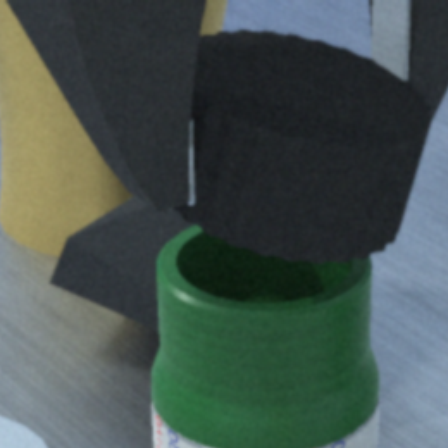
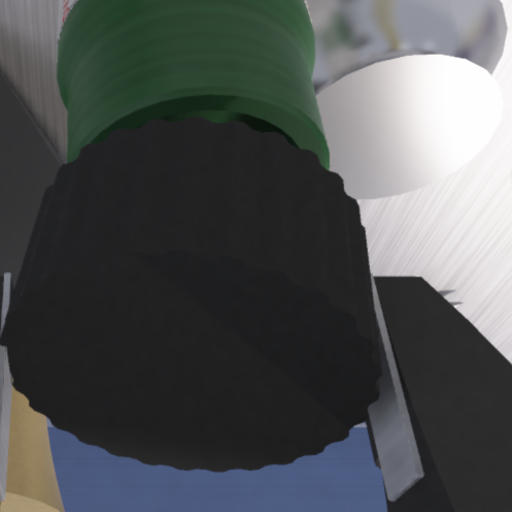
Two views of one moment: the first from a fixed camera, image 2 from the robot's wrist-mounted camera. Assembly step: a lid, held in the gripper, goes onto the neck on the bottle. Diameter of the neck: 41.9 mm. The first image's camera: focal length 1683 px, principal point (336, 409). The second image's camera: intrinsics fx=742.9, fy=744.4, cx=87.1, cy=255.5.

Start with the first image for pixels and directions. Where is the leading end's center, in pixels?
(278, 197)

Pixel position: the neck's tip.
(264, 259)

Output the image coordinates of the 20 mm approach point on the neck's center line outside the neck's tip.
(263, 164)

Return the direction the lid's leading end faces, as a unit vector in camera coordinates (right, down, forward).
[-0.24, 0.81, 0.54]

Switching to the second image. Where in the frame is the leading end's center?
(195, 248)

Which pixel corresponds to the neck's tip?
(196, 187)

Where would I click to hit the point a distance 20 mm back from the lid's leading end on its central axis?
(184, 359)

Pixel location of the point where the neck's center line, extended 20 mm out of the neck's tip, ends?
(207, 294)

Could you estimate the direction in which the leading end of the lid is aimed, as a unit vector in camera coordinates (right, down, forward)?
[0.17, -0.72, 0.67]

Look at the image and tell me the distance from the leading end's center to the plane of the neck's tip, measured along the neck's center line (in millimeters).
13.7 mm

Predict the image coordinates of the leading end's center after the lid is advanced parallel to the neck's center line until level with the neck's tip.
(187, 177)

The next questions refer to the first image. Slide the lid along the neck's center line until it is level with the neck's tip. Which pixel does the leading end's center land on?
(279, 261)

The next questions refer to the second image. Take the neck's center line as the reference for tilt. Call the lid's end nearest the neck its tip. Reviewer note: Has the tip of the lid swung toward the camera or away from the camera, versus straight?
The tip has swung 10° away from the camera.

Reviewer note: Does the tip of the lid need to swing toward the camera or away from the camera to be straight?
The tip needs to swing 10° toward the camera.

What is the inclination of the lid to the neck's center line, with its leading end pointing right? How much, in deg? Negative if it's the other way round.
8

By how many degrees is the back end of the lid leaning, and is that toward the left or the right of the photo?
8°, toward the left.

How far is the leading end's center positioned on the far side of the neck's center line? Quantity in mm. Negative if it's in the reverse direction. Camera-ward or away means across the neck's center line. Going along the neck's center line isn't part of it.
-2.7

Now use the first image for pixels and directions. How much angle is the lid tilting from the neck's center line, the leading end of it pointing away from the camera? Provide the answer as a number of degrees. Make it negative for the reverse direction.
1
